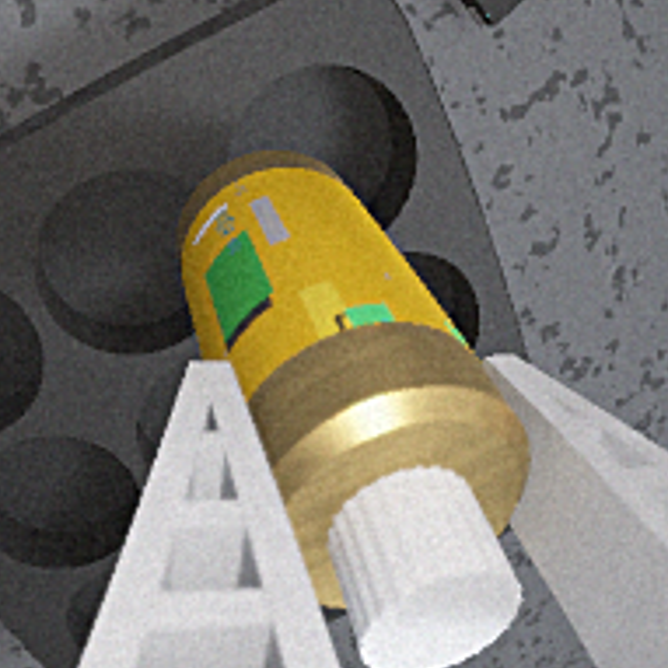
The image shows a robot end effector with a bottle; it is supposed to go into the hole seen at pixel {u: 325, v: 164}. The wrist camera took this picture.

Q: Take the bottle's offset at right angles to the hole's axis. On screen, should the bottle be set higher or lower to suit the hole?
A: higher

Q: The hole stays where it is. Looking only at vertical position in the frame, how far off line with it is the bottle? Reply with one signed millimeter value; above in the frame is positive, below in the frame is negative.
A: -9.9 mm

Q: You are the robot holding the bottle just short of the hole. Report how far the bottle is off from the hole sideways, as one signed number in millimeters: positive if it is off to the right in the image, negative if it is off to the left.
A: -10.4 mm

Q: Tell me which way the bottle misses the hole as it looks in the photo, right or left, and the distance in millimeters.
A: Left, 10.4 millimeters

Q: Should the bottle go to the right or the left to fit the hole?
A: It should go to the right.

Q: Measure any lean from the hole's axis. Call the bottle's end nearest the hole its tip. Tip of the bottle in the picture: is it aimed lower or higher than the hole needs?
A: higher
